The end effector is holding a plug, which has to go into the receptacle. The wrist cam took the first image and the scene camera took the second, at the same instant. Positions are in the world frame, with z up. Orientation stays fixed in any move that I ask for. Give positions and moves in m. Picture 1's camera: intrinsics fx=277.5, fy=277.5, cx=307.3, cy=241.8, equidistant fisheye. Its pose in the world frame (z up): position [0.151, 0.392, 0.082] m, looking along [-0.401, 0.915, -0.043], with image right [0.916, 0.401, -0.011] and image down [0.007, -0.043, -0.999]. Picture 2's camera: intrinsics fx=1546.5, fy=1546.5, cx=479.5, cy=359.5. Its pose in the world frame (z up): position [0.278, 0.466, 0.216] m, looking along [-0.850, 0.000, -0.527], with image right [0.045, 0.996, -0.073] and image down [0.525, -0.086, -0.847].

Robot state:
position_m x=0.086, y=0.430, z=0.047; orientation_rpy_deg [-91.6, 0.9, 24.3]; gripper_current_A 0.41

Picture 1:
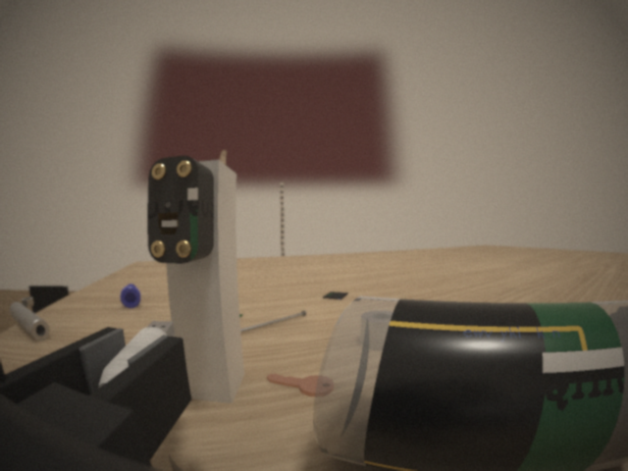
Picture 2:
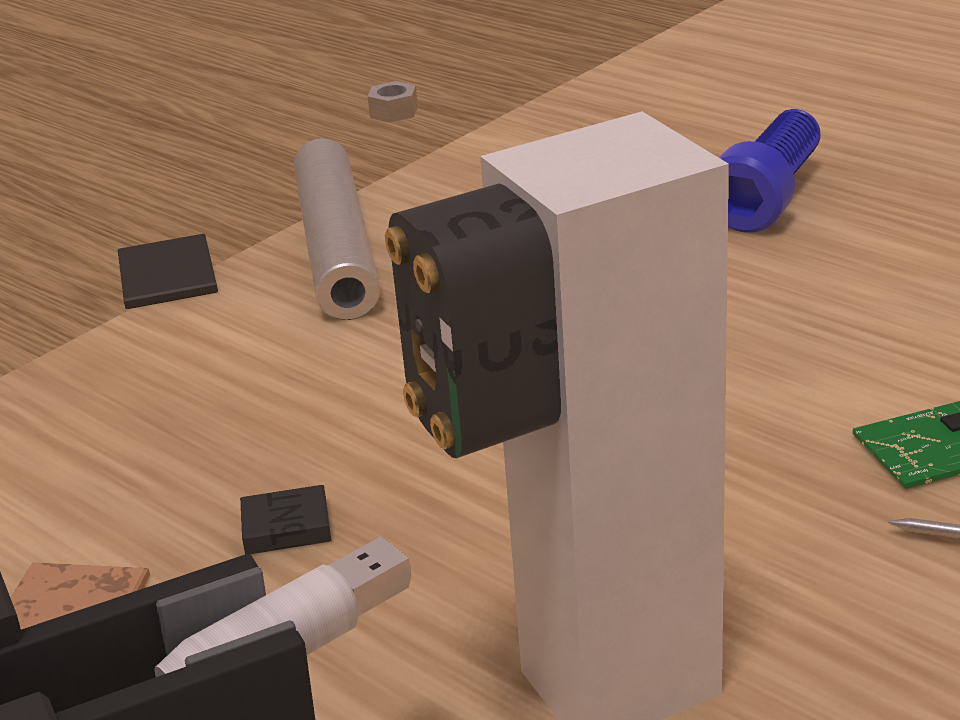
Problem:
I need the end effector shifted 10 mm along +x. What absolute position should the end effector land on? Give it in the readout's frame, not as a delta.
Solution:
x=0.096, y=0.430, z=0.047
